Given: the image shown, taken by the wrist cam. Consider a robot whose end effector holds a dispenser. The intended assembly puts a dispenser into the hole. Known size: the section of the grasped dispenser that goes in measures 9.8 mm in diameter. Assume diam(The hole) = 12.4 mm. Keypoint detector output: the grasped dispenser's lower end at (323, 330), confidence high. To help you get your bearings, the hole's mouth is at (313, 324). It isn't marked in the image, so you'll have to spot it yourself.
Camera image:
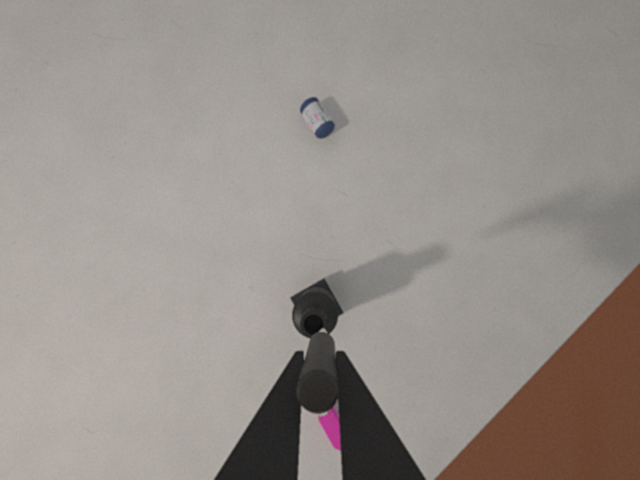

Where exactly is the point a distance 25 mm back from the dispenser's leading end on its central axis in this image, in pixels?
(322, 342)
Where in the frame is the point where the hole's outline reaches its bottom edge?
(313, 334)
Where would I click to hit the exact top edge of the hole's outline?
(313, 314)
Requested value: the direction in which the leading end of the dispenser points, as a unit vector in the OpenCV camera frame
[0.03, 0.10, 0.99]
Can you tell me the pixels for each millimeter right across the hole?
1.6
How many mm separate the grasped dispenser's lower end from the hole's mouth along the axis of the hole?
Unclear from nearly end-on: about 17 to 36 mm. A side view would help.
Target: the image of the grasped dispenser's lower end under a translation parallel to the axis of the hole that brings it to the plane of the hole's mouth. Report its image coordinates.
(323, 321)
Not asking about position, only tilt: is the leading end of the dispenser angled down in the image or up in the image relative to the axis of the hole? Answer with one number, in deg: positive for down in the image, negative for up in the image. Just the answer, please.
0
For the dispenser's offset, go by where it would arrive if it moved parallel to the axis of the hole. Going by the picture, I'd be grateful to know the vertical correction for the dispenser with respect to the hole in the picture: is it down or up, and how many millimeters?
Down, 2 mm
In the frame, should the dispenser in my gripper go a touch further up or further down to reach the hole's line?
down
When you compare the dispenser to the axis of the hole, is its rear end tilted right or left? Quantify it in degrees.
Left, 1 deg
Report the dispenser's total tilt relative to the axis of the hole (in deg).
1 deg
